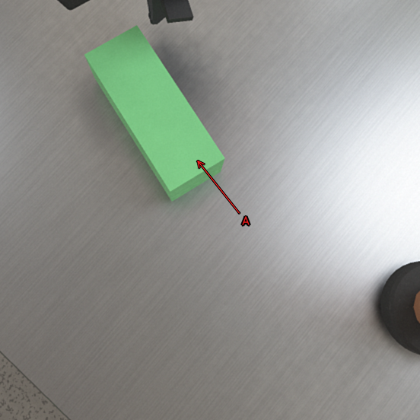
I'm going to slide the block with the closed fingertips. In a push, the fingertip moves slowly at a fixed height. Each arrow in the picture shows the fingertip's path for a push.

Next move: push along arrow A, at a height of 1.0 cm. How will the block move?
It slides along with almost no turn.
